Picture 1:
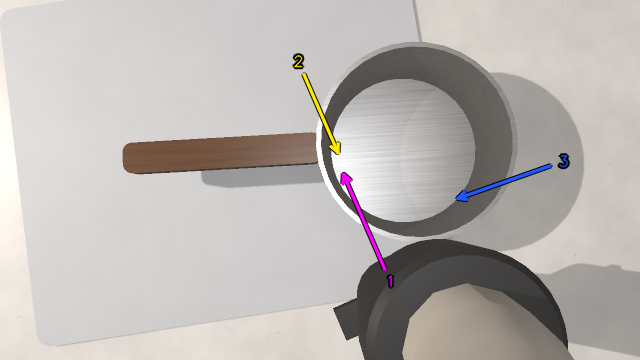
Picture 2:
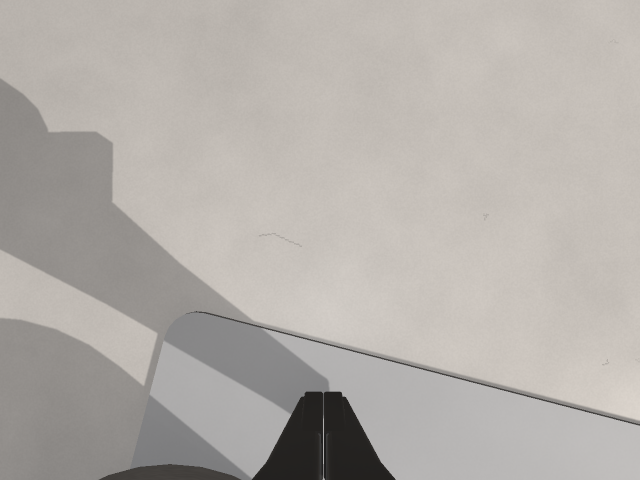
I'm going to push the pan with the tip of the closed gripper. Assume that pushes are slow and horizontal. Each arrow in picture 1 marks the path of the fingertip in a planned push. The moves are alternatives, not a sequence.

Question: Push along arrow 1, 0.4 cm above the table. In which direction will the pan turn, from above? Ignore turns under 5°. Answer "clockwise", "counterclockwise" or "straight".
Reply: clockwise

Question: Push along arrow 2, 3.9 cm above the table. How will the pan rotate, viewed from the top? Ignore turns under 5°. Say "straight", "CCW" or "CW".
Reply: CCW
